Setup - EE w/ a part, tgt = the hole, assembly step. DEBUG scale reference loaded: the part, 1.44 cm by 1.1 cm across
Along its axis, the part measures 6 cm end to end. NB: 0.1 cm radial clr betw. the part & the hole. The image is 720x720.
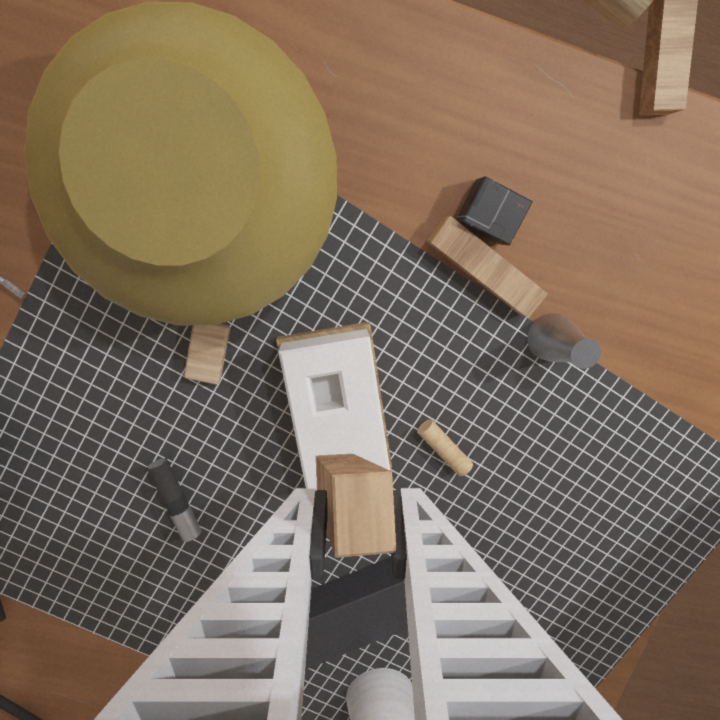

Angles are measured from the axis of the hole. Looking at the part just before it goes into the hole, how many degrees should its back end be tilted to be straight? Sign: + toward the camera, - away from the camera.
-21°
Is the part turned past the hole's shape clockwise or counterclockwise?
clockwise
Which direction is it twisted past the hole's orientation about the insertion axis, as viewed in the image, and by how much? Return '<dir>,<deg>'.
clockwise,8
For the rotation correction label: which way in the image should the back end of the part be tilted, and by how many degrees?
Left, 4°
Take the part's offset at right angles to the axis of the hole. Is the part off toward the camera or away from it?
toward
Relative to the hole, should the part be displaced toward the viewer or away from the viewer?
Away from the viewer
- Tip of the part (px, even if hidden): [335, 479]
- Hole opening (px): [327, 394]
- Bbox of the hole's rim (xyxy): [309, 374, 344, 413]
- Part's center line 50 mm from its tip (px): [357, 505]
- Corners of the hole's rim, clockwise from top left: [309, 379], [338, 374], [344, 408], [316, 413]
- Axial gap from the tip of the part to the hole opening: 84.8 mm
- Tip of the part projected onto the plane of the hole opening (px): [331, 390]
